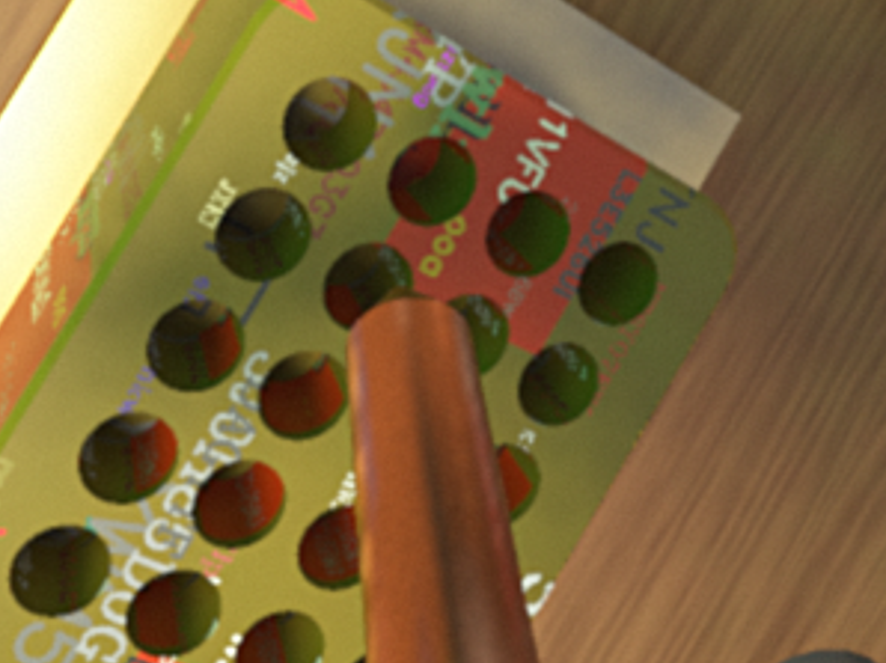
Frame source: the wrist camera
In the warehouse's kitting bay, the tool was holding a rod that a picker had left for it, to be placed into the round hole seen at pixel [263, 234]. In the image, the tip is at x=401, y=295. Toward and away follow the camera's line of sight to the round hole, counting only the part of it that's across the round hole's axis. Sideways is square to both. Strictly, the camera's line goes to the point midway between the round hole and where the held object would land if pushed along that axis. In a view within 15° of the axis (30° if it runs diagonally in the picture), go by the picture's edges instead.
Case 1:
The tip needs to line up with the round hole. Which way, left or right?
Left

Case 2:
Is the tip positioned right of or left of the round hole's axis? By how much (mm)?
Right, 10.4 mm

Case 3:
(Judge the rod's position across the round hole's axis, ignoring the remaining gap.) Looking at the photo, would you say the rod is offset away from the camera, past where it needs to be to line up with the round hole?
No

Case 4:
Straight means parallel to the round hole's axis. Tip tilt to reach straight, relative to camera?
12° away from the camera.

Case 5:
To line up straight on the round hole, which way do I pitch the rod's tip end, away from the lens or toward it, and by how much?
Away from the lens, 12°
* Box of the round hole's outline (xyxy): [214, 187, 311, 282]
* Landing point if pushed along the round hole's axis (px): x=311, y=165
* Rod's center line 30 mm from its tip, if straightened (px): x=511, y=453
